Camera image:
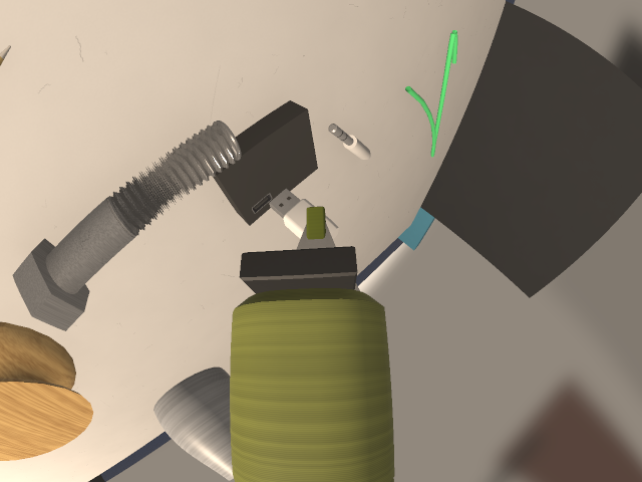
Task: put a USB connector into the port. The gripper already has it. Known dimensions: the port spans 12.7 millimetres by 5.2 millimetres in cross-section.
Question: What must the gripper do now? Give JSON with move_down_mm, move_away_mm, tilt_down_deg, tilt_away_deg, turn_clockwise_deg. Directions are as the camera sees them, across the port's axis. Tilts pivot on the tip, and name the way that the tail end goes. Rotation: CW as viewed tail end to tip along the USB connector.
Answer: {"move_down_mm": 8.0, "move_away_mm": 8.8, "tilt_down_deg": 0, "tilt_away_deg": -7, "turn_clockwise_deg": -2}

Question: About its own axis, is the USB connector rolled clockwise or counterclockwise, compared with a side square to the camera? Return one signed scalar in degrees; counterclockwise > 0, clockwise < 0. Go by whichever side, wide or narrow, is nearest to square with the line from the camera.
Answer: -18.6
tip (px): [277, 197]
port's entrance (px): [262, 203]
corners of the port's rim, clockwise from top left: [252, 208], [269, 193], [271, 198], [254, 213]
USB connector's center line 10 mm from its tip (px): [291, 209]
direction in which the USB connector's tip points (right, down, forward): [-0.73, -0.63, 0.25]
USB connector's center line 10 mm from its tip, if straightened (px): [290, 208]
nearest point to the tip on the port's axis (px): [274, 215]
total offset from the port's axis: 11.9 mm
